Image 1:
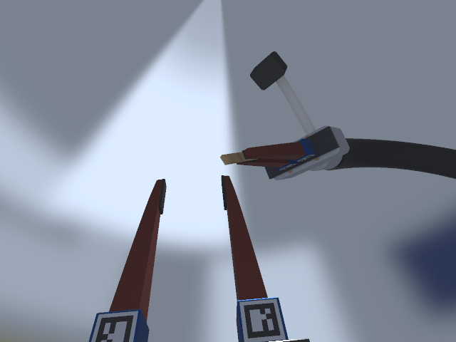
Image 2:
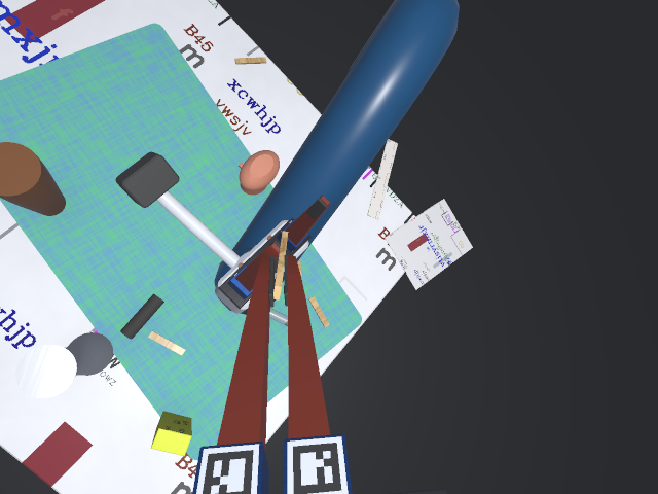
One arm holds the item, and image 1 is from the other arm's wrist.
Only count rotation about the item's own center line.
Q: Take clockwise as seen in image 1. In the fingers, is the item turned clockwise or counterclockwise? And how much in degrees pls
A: Counterclockwise, 13°
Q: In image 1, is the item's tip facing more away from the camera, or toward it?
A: Toward
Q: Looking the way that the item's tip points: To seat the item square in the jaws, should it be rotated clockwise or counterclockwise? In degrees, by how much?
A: Counterclockwise, 13°
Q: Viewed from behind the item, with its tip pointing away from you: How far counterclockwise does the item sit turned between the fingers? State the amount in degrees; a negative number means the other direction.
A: -13
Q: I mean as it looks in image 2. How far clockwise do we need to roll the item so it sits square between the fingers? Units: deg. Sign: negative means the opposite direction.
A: -13
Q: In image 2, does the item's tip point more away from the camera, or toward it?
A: Away
